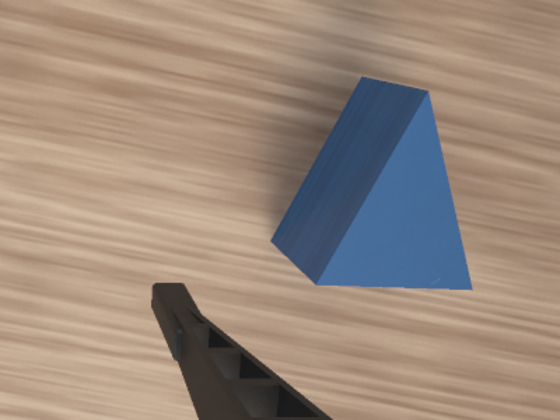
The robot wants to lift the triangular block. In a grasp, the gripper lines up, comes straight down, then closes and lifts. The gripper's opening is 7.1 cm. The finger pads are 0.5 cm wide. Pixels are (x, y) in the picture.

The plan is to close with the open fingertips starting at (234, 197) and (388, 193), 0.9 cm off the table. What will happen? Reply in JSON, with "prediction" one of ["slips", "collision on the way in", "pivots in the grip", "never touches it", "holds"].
{"prediction": "collision on the way in"}
